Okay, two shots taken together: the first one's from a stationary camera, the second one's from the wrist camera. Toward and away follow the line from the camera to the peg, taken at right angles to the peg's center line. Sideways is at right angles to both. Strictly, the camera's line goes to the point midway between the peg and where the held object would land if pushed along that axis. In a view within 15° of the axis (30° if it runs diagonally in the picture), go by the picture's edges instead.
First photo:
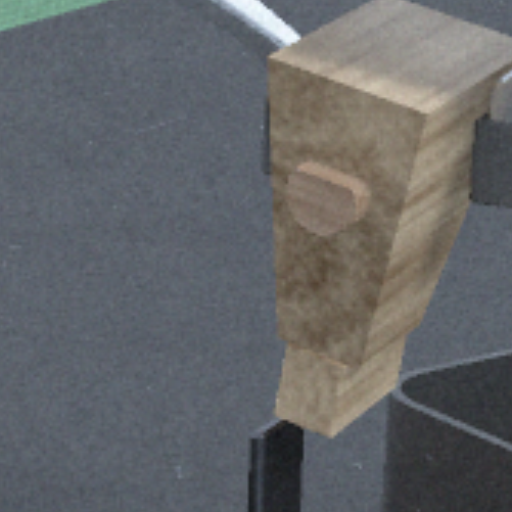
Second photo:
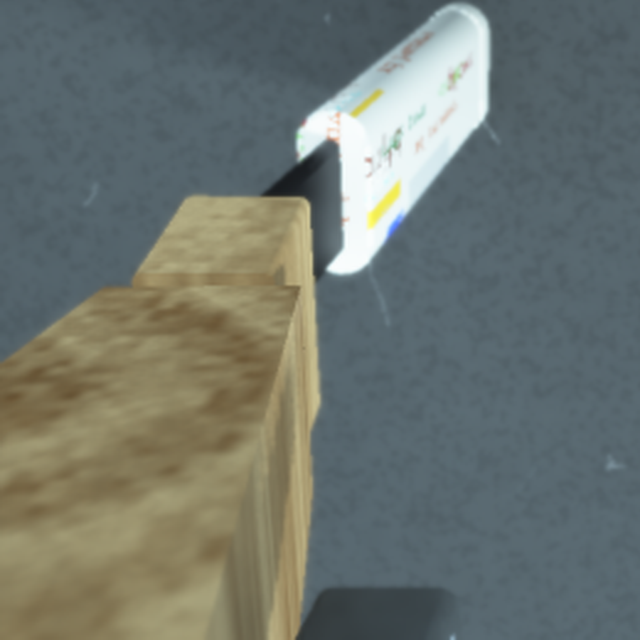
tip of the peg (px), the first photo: (278, 419)
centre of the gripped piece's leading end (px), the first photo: (335, 400)
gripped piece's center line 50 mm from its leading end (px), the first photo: (386, 145)
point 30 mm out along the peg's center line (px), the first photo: (284, 257)
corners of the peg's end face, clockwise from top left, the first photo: (253, 431), (293, 405), (301, 407), (261, 433)
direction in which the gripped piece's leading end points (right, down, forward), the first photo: [-0.17, 0.88, 0.45]
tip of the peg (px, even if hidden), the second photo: (197, 335)
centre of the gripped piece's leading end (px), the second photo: (256, 306)
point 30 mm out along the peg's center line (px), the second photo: (6, 530)
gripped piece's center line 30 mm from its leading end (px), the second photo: (152, 527)
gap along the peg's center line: 3.2 mm
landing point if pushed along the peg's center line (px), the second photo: (270, 291)
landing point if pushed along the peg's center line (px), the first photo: (334, 417)
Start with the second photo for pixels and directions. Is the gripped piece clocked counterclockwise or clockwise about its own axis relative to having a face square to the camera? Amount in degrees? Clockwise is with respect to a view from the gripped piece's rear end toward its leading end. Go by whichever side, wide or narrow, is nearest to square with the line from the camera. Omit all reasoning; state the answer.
counterclockwise, 23 degrees
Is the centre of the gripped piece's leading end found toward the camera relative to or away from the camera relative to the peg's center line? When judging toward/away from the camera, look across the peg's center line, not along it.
toward
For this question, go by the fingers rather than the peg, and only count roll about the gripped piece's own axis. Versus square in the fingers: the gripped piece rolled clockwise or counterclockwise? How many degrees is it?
clockwise, 7 degrees
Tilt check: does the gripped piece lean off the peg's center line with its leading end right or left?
left
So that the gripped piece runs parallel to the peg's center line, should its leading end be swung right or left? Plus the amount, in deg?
right, 11 degrees
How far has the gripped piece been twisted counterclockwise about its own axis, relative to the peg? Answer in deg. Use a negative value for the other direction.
-1
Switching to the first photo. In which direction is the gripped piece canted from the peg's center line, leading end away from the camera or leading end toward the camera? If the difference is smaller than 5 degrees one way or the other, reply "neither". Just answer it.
away
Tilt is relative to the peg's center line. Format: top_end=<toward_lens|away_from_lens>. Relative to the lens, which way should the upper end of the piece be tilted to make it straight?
top_end=away_from_lens
